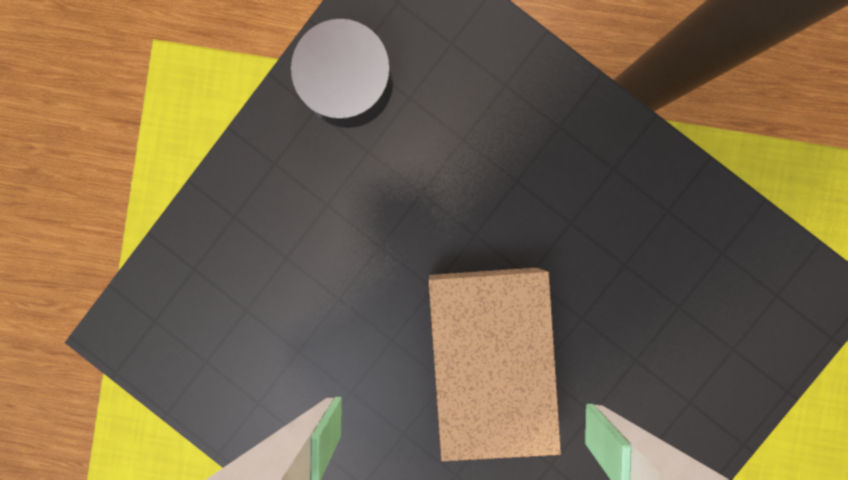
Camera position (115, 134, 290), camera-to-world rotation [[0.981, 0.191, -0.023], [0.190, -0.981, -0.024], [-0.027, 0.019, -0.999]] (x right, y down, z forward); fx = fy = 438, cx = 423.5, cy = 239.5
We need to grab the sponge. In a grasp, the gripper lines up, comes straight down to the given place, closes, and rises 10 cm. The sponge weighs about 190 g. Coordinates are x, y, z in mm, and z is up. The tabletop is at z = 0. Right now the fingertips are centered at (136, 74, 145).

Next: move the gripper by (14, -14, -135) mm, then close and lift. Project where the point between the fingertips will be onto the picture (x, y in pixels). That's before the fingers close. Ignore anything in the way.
(466, 355)

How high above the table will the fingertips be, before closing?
10 mm

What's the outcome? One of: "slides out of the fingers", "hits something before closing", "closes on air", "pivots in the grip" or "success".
hits something before closing

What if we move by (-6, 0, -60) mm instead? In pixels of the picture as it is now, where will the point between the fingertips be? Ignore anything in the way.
(442, 362)
